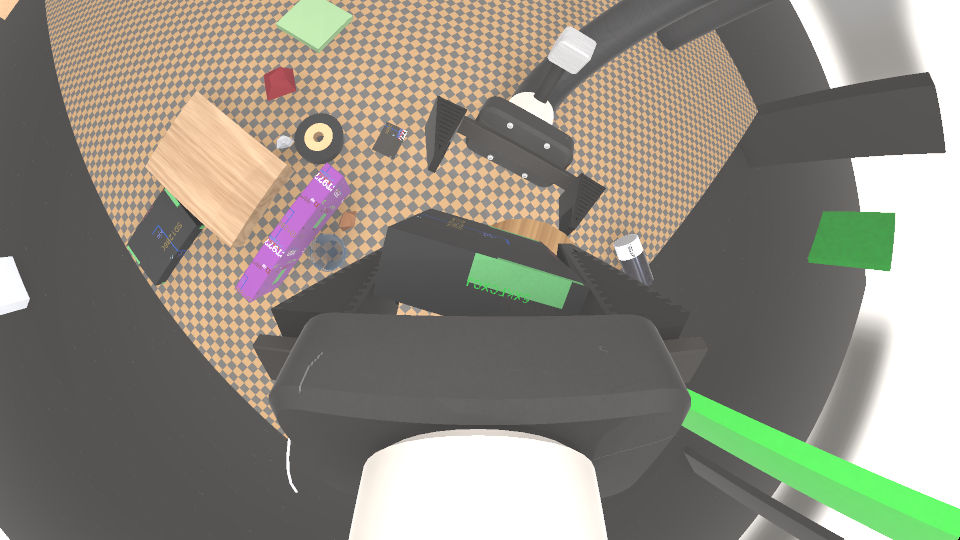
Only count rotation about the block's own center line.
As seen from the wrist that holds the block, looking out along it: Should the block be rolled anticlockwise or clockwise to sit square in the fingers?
Anticlockwise
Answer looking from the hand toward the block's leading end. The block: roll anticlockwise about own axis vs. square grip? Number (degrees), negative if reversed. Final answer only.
-17
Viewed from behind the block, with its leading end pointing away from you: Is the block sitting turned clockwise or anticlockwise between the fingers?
Clockwise
